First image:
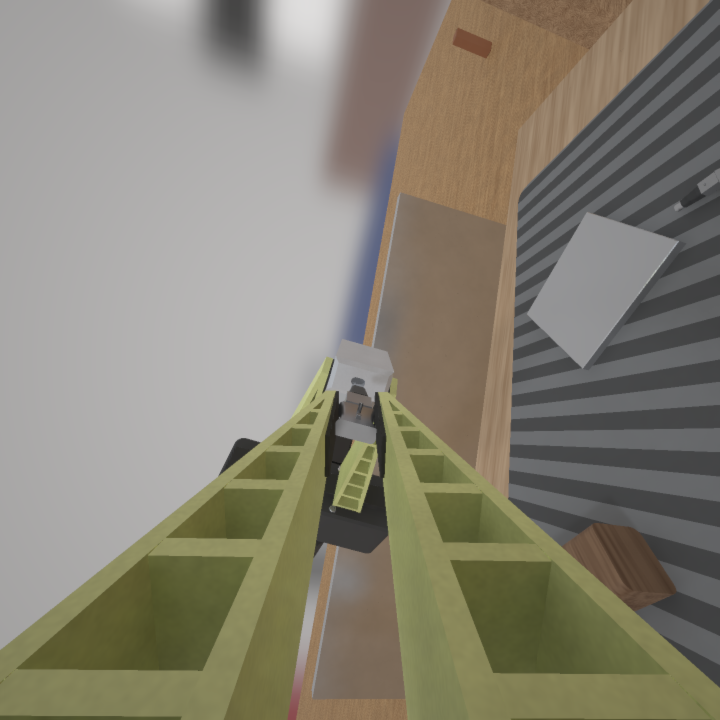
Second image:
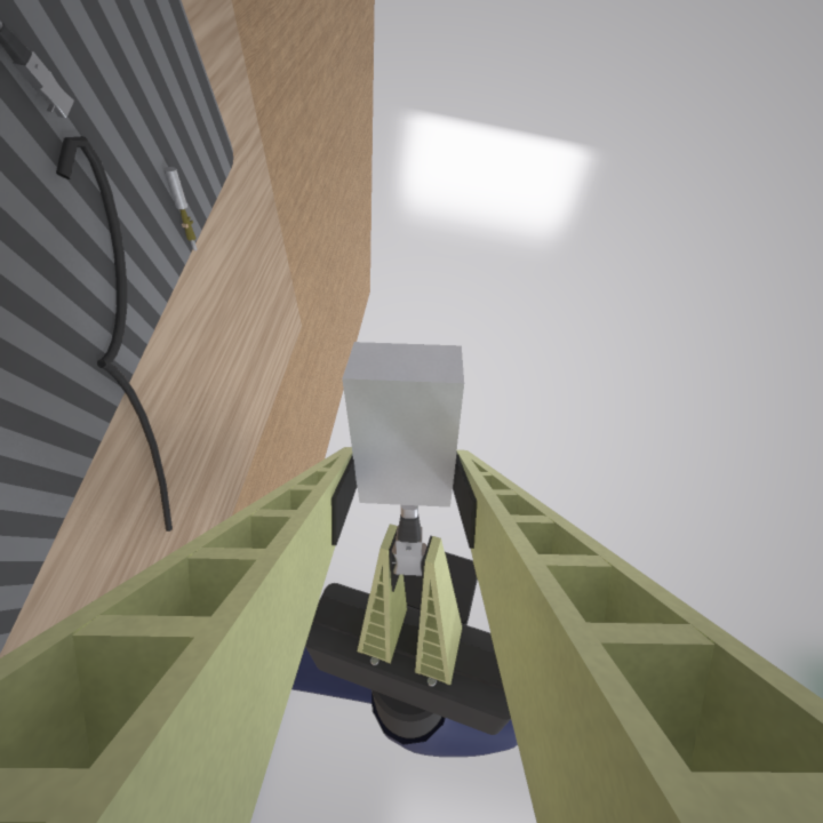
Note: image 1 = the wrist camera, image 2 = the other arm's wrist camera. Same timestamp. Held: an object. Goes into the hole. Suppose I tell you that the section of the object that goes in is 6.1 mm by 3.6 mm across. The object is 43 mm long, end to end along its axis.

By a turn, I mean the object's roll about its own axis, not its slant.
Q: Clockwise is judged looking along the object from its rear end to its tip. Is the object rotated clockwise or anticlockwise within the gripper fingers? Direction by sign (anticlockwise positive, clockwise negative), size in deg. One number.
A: -14
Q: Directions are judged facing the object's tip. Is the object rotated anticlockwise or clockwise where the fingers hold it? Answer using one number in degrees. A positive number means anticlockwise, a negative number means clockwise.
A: +14
